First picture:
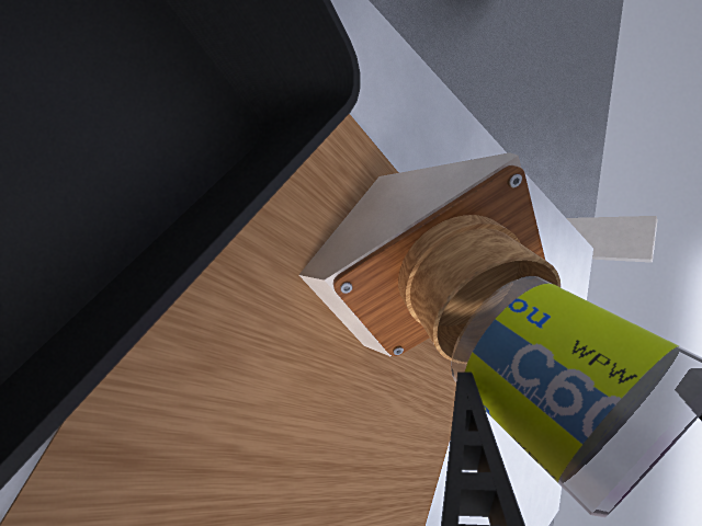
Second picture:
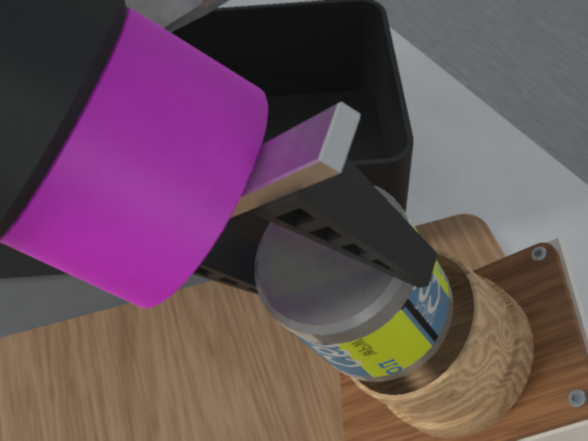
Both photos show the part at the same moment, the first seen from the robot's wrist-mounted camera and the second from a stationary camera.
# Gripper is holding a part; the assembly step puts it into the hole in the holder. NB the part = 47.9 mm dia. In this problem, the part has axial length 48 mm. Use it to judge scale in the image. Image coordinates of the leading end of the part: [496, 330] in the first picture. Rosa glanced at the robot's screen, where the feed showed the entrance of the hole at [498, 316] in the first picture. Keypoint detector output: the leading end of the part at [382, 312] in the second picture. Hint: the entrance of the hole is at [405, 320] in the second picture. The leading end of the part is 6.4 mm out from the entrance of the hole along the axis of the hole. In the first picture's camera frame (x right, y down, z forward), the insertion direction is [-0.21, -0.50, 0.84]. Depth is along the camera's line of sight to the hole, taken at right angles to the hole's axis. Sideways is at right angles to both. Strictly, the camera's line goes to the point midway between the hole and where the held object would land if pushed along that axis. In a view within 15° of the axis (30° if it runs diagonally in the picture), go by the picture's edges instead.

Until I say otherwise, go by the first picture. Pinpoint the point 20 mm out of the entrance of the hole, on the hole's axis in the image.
[535, 356]
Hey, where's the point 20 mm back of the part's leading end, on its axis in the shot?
[550, 369]
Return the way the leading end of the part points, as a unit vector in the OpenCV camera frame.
[-0.48, -0.44, 0.76]
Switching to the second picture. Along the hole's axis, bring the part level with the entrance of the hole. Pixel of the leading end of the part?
[393, 319]
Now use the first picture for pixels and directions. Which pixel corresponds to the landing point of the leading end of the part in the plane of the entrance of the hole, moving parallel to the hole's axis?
[486, 319]
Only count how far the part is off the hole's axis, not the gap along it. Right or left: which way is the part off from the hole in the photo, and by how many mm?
Left, 4 mm
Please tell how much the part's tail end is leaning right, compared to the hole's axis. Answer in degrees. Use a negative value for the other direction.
13
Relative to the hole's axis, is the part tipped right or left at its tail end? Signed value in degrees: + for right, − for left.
13
